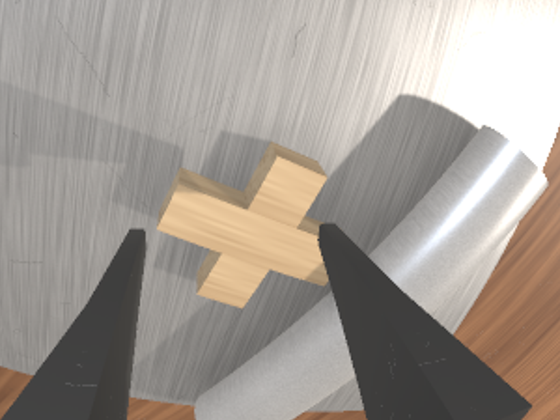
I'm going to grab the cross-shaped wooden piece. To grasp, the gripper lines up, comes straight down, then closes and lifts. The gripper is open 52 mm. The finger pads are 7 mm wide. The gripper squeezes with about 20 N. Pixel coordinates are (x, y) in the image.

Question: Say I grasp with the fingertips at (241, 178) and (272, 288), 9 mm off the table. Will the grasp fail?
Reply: No
